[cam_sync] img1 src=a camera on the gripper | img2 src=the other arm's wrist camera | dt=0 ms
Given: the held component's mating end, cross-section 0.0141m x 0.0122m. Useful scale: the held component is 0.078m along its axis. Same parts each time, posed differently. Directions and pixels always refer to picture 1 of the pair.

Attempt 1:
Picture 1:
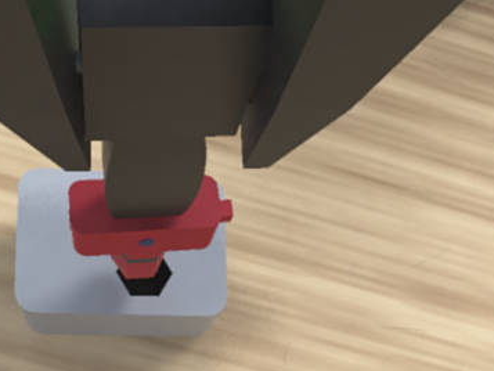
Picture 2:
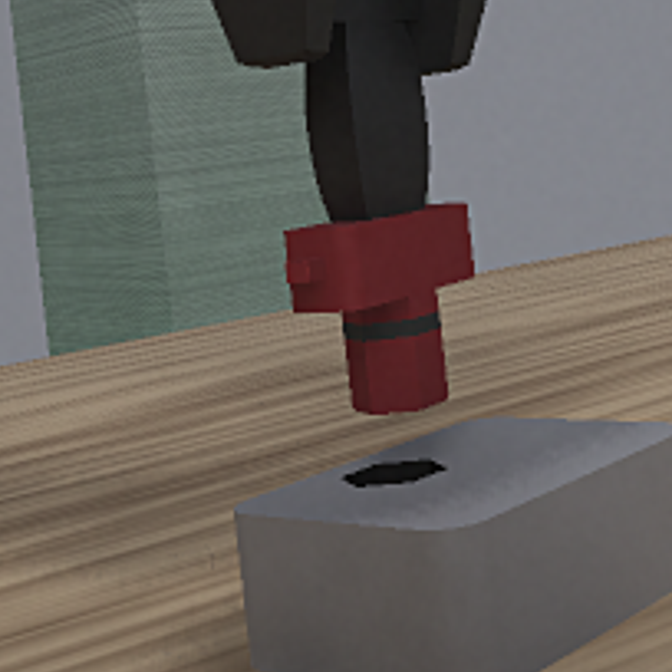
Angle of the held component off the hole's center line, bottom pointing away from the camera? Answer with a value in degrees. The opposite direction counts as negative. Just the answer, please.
0
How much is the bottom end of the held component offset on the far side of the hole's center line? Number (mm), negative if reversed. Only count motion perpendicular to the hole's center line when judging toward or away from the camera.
0.1

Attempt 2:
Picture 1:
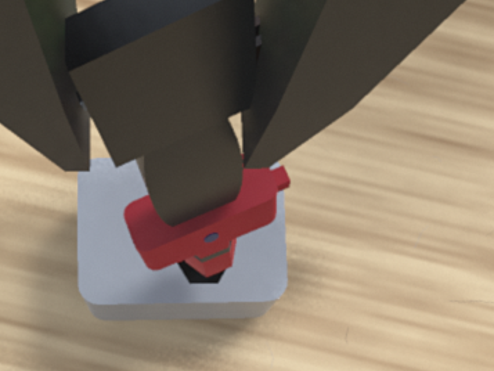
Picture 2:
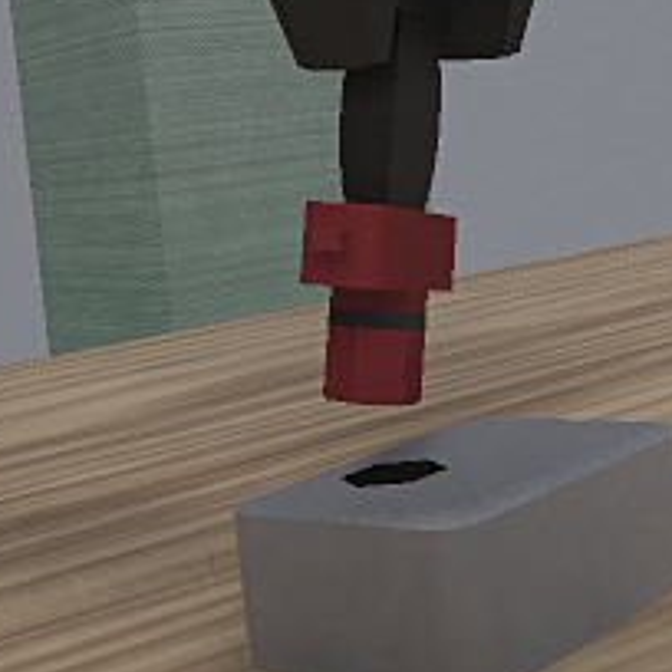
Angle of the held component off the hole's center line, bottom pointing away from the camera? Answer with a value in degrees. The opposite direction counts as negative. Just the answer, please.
-1
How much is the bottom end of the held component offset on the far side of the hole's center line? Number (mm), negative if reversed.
-1.2

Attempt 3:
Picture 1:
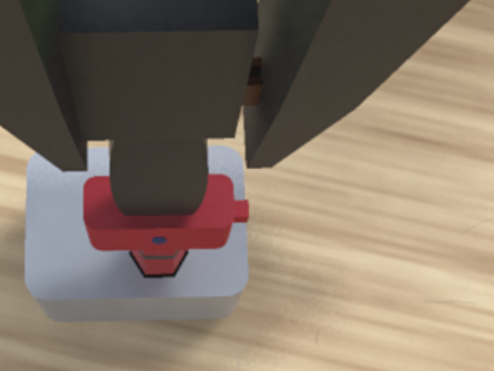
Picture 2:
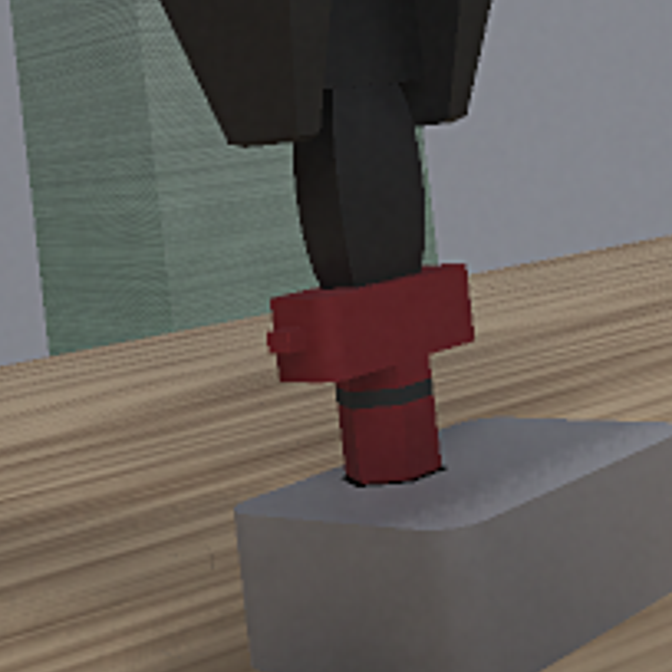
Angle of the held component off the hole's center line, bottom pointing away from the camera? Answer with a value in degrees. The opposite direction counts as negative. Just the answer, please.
0
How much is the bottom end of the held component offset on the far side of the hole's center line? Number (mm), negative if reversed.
0.0

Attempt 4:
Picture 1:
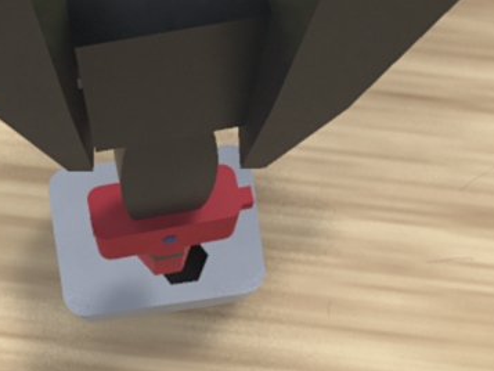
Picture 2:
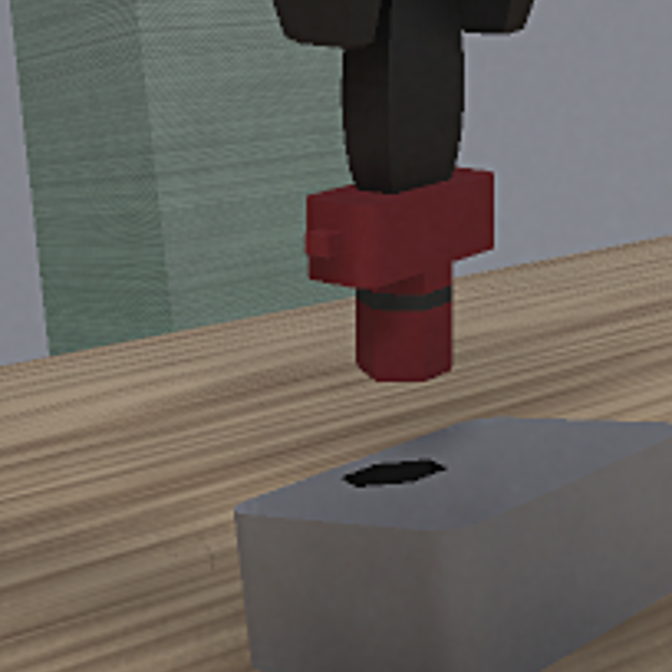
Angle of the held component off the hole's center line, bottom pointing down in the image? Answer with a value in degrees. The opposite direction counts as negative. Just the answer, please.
11
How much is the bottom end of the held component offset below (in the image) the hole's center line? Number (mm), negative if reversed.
1.0
